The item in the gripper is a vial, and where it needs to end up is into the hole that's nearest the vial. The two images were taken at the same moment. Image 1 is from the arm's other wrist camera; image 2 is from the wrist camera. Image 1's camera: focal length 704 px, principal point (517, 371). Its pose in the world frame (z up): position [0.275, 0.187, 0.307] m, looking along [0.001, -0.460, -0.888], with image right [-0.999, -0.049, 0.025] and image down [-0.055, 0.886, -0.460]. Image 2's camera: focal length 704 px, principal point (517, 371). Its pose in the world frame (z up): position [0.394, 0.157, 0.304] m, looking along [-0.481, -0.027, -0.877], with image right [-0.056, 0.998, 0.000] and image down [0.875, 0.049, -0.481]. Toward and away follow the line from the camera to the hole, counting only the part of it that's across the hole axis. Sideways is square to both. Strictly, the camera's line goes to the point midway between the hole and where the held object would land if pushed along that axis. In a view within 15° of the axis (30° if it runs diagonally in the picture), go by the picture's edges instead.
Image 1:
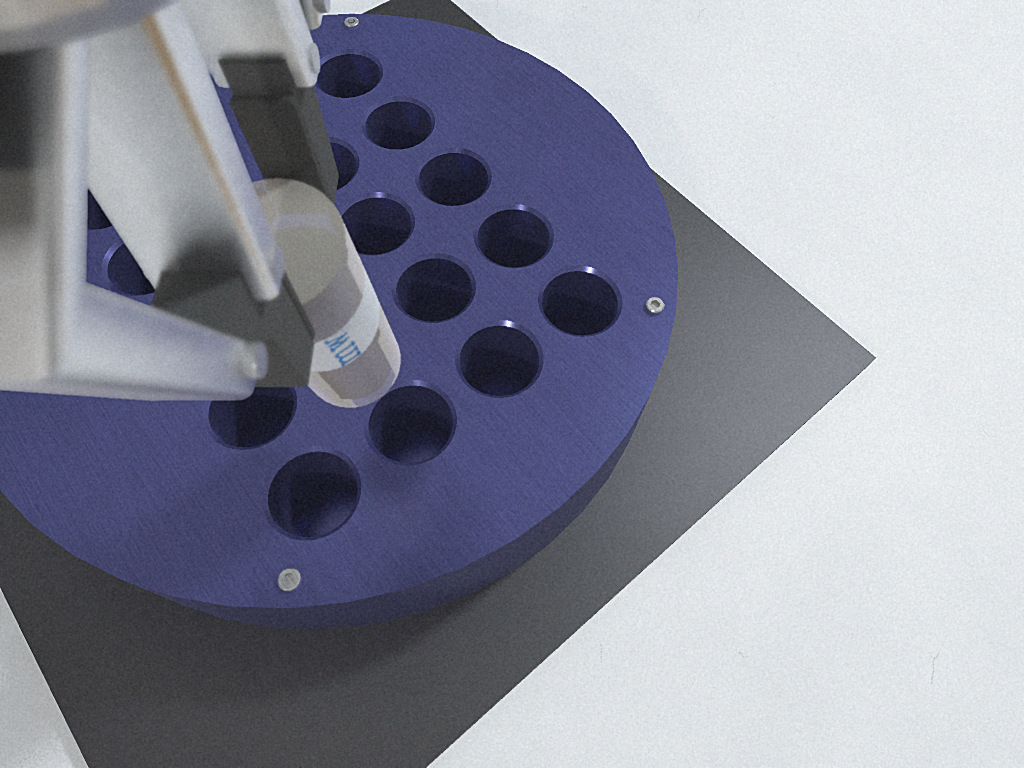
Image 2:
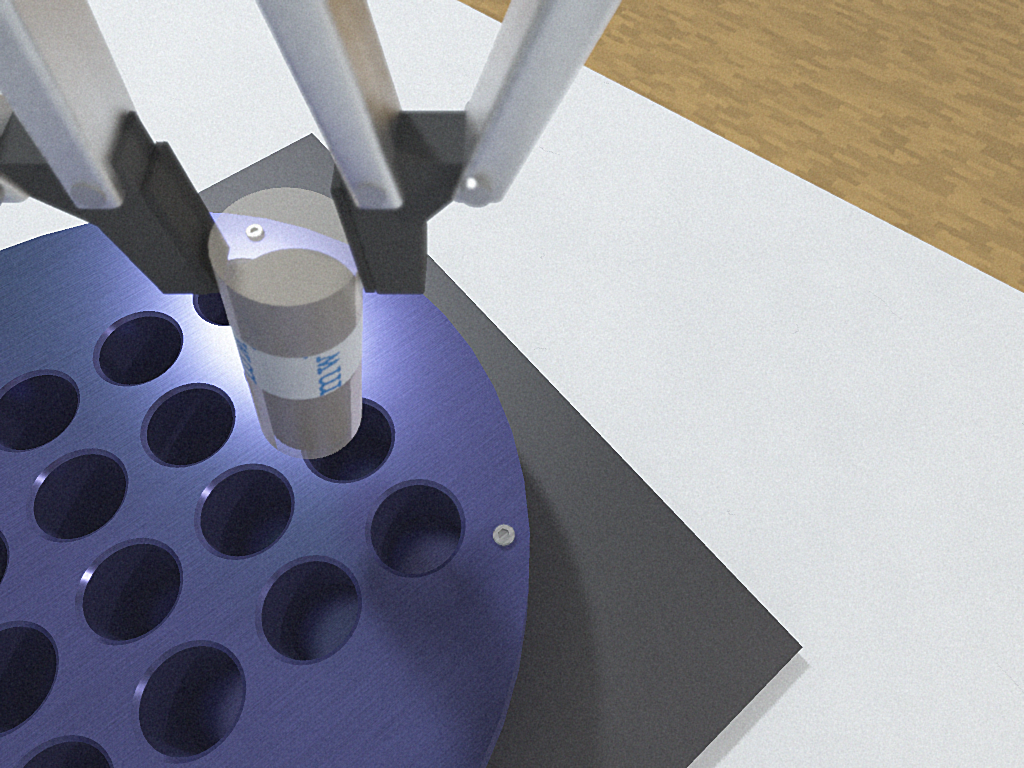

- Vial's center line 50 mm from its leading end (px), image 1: (303, 289)
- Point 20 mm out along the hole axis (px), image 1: (402, 394)
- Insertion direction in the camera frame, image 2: [0.00, 0.48, 0.88]
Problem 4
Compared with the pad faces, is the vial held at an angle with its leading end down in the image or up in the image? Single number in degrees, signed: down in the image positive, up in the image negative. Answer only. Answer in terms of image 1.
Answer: -11.2
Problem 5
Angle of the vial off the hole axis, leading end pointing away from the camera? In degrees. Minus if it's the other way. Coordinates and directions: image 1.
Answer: 10.5
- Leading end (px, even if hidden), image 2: (311, 414)
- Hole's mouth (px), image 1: (410, 421)
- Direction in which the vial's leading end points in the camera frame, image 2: [-0.19, 0.47, 0.86]
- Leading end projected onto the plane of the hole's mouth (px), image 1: (376, 422)
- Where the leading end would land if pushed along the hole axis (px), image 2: (345, 470)
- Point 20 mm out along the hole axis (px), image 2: (333, 411)
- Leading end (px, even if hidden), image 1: (353, 362)
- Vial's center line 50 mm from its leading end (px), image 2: (296, 308)
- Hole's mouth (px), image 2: (348, 438)
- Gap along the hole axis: 0.0406 m
